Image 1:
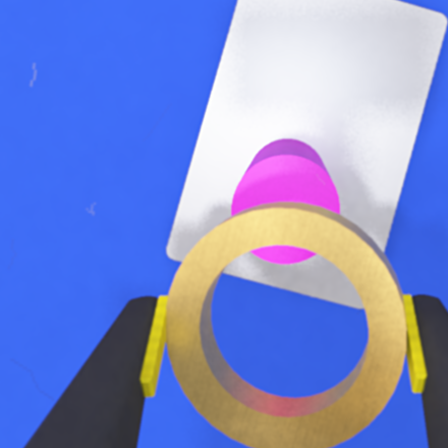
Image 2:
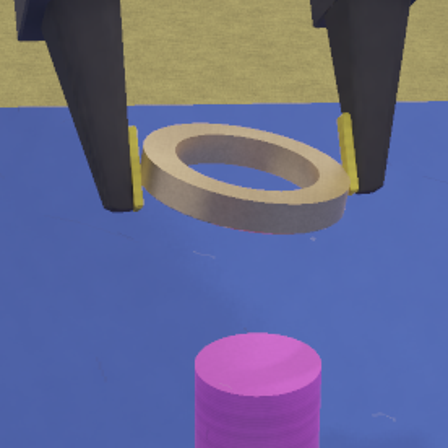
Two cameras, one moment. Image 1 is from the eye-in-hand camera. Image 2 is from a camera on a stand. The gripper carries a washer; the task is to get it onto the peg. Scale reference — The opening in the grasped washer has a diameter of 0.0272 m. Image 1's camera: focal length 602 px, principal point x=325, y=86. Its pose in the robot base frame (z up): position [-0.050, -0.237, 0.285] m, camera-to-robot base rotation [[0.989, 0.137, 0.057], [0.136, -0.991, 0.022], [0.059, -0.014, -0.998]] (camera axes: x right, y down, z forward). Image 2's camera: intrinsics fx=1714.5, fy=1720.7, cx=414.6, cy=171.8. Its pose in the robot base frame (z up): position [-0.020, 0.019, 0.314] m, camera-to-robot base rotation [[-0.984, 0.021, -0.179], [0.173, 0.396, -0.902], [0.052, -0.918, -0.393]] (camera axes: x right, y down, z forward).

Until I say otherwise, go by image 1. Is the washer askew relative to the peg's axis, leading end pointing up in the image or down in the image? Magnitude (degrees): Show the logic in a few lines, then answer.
Leading end at x=289, y=316
10 mm back along its center line: x=277, y=341
If it were straight, that would be at x=289, y=341
The difference has a component of 0.8 px down in the image
At about 6.63 px/mm, that's 0.8 / 6.63 = 0.1 mm
Its tail end leans asin(0.1 / 10) = 1° that way, so its leading end points up in the image
Answer: up, 1°
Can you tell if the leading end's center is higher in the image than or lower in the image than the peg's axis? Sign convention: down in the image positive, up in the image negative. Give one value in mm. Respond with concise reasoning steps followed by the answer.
Leading end at x=289, y=316, peg at x=285, y=209
Gap along the axis ≈ 29.9 mm
Pushed straight on, it lands at x=289, y=266
Its miss has a component of 56.7 px down in the image
Scale that way ≈ 4.61 px/mm
Offset = 56.7 / 4.61 = 12.3 mm
Answer: 12.3
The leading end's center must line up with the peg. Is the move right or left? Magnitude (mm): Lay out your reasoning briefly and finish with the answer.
Leading end at x=289, y=316, peg at x=285, y=209
Gap along the axis ≈ 29.9 mm
Pushed straight on, it lands at x=289, y=266
Its miss has a component of 3.6 px right
Scale that way ≈ 4.6 px/mm
Offset = 3.6 / 4.6 = 0.8 mm
Answer: left, 0.8 mm
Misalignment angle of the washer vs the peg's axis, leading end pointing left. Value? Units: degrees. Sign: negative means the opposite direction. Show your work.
Leading end at x=289, y=316
10 mm back along its center line: x=277, y=341
If it were straight, that would be at x=289, y=341
The difference has a component of 11.8 px left
At about 6.61 px/mm, that's 11.8 / 6.61 = 1.8 mm
Its tail end leans asin(1.8 / 10) = 10° that way, so its leading end points right
Answer: -10
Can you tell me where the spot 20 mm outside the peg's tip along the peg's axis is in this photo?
x=285, y=230
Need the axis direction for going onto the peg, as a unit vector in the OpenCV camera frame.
[-0.06, 0.01, 1.00]
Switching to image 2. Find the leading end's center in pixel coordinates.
x=242, y=191
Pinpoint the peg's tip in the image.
x=258, y=363
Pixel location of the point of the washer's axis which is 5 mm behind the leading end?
x=246, y=166
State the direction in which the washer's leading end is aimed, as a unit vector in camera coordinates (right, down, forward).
[-0.22, 0.92, 0.32]
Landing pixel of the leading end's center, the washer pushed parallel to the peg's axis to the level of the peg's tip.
x=240, y=333
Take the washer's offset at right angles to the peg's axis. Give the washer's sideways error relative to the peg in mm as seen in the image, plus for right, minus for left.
-3.6 mm
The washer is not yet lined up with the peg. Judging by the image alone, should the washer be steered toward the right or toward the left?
Toward the right
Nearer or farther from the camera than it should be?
farther
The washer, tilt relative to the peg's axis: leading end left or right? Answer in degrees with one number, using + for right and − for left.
-10
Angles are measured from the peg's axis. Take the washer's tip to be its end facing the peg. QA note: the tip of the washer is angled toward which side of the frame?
Left
